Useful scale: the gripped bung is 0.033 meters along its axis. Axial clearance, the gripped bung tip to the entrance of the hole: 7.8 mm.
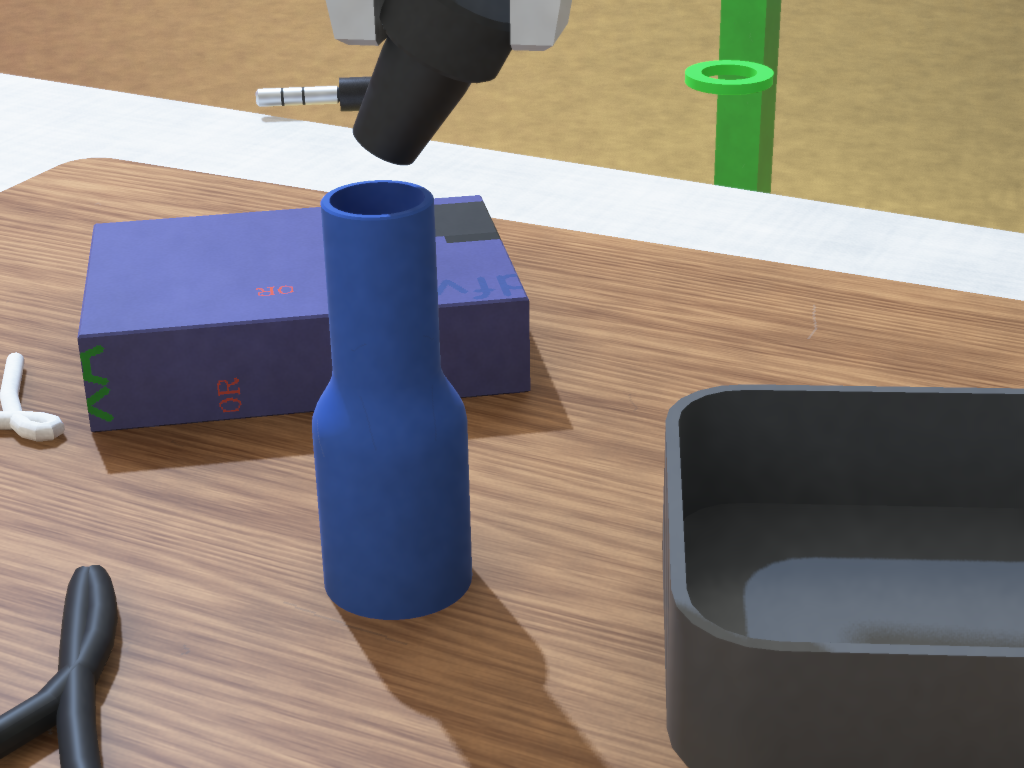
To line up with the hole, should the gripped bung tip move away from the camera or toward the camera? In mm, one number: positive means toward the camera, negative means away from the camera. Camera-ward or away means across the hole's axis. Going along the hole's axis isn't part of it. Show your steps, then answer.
Bottom at (383, 143), hole at (377, 198)
Gap along the axis ≈ 7.8 mm
Pushed straight in, it lands at (386, 186)
Its miss has a component of 11.7 px away from the camera
Scale that way ≈ 1.92 px/mm
Offset = 11.7 / 1.92 = 6.1 mm
Answer: 6.1
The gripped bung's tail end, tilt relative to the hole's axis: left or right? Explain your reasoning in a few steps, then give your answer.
Bottom at (383, 143)
20 mm back along its center line: (434, 50)
If it were straight, that would be at (378, 31)
The difference has a component of 55.6 px right
At about 5.87 px/mm, that's 55.6 / 5.87 = 9.5 mm
Its tail end leans asin(9.5 / 20) = 28° that way, so its bottom points left
Answer: right
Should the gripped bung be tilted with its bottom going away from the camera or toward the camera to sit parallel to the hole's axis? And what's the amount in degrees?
toward, 11°
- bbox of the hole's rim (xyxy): [329, 182, 424, 215]
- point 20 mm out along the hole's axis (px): (370, 86)
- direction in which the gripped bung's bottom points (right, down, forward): [-0.47, 0.73, 0.50]
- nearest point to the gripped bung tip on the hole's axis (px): (374, 155)
